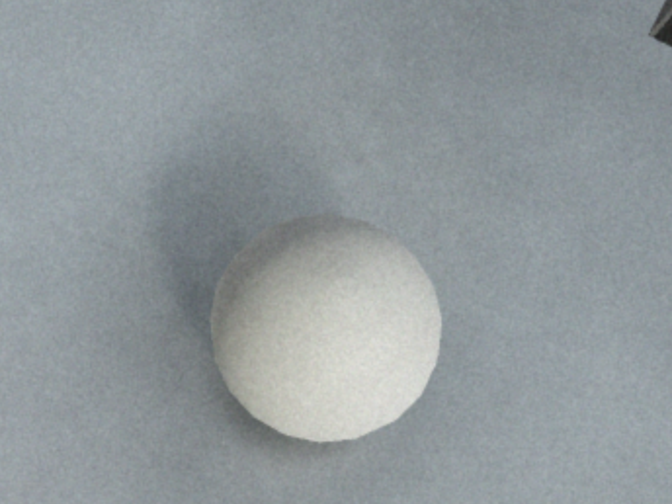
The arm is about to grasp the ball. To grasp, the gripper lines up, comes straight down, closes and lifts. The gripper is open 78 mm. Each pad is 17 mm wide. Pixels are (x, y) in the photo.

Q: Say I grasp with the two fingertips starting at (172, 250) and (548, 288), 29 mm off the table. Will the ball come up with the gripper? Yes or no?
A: Yes
